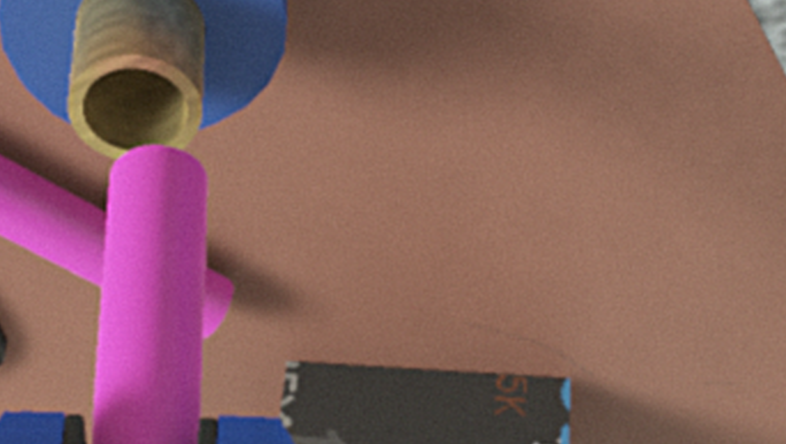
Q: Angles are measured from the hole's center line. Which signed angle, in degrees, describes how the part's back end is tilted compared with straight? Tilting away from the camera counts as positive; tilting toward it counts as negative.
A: +4°
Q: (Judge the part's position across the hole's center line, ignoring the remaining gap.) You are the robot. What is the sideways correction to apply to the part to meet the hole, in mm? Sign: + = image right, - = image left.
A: -2.6 mm
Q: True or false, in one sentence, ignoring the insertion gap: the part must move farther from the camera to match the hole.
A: False, it must not move farther from the camera.
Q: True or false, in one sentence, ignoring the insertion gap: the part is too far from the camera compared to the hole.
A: True, it is too far from the camera.
